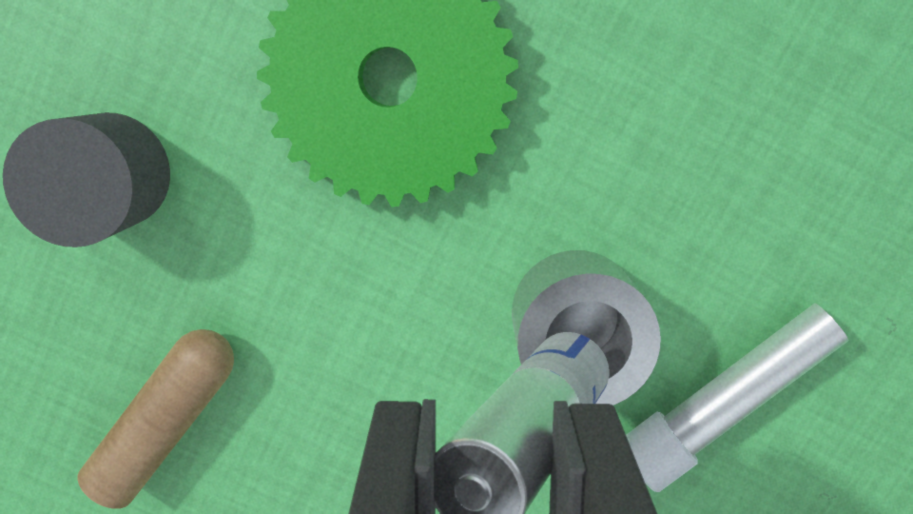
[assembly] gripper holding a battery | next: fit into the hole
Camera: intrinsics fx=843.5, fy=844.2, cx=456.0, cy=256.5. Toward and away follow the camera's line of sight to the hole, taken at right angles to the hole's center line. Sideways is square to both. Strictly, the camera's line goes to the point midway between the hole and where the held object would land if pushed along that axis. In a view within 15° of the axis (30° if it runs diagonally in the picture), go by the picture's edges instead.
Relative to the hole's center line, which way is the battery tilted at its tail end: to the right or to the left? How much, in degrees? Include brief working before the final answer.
Leading end at (571, 368)
50 mm back along its center line: (474, 490)
If it were straight, that would be at (619, 503)
The difference has a component of 131.1 px to the left
At about 7.6 px/mm, that's 131.1 / 7.6 = 17.2 mm
Its tail end leans asin(17.2 / 50) = 20° that way, so its leading end points to the right
=> left, 20°
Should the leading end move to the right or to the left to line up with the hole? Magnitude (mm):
right, 4.8 mm
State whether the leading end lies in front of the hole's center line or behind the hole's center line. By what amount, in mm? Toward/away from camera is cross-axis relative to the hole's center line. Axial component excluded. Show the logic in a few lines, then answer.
Leading end at (571, 368), hole at (588, 342)
Gap along the axis ≈ 2.5 mm
Pushed straight in, it lands at (569, 363)
Its miss has a component of 12.6 px away from the viewer
Scale that way ≈ 5.02 px/mm
Offset = 12.6 / 5.02 = 2.5 mm
=> behind, 2.5 mm
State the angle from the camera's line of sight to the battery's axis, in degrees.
24°
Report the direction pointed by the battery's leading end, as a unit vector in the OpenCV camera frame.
[0.38, -0.21, 0.90]
